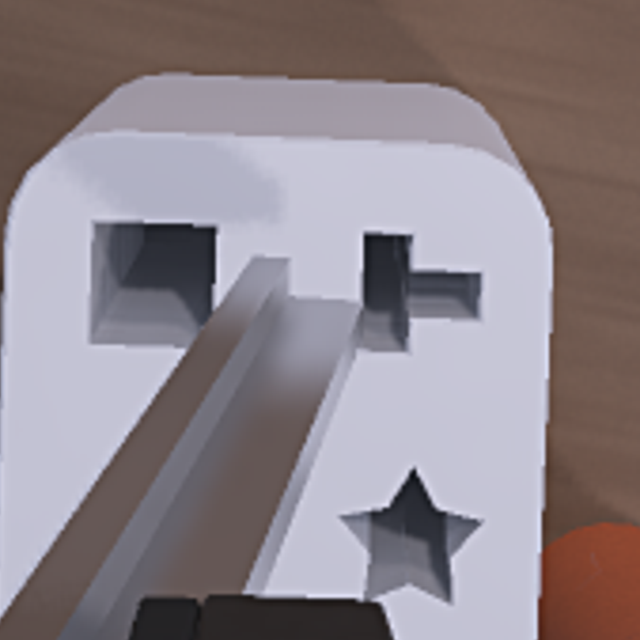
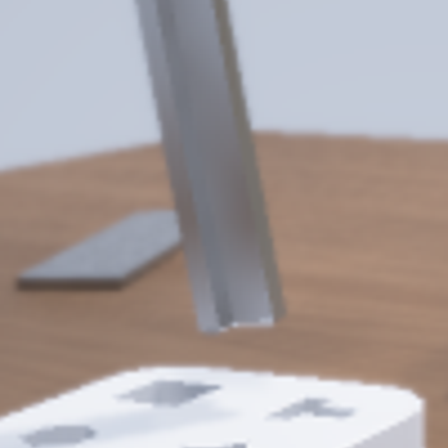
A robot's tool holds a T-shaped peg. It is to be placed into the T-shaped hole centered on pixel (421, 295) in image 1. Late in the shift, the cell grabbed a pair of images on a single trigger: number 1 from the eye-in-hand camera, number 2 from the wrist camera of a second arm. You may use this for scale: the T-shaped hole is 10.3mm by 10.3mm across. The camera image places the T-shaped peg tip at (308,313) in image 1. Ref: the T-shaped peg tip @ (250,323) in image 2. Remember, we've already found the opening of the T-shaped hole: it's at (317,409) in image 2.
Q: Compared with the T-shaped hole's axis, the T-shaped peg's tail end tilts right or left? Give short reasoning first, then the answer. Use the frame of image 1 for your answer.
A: Tip at (308,313)
30 mm back along its center line: (237,450)
If it were straight, that would be at (296,431)
The difference has a component of 58.9 px left
At about 15.56 px/mm, that's 58.9 / 15.56 = 3.8 mm
Its tail end leans asin(3.8 / 30) = 7° that way, so its tip points right
Final answer: left
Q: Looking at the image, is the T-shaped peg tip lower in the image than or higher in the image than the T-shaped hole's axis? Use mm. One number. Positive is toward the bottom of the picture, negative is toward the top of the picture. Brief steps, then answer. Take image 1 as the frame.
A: Tip at (308,313), T-shaped hole at (421,295)
Gap along the axis ≈ 10.1 mm
Pushed straight in, it lands at (311,284)
Its miss has a component of 10.9 px toward the top of the picture
Scale that way ≈ 11.43 px/mm
Offset = 10.9 / 11.43 = 1.0 mm
Final answer: -1.0
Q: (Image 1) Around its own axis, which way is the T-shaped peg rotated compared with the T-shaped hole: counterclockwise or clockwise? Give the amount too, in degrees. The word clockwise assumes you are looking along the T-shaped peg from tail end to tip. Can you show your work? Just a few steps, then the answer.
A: Across its tip, its midline runs from (258,310) to (358,317)
Matched to the T-shaped hole, that would run from (258,310) to (358,317)
So it's rolled about 0°
Final answer: 0 degrees
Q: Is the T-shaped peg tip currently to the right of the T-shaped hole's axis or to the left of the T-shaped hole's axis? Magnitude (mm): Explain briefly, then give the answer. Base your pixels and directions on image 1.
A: Tip at (308,313), T-shaped hole at (421,295)
Gap along the axis ≈ 10.1 mm
Pushed straight in, it lands at (311,284)
Its miss has a component of 110.0 px left
Scale that way ≈ 11.5 px/mm
Offset = 110.0 / 11.5 = 9.6 mm
Final answer: left, 9.6 mm
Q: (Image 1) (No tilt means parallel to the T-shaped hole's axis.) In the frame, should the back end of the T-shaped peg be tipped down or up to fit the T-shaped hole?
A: up
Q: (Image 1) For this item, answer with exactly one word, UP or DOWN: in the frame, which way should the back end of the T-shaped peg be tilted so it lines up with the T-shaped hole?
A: UP
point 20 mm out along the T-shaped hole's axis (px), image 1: (431,359)
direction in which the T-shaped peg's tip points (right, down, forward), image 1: [0.12, -0.07, 0.99]
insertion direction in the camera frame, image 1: [-0.01, -0.03, 1.00]
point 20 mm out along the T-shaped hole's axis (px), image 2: (308,250)
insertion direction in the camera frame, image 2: [0.04, 0.96, 0.26]
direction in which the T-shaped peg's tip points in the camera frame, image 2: [0.17, 0.96, 0.24]
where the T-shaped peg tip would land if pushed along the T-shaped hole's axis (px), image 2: (256,401)
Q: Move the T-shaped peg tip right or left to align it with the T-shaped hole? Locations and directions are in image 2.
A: right
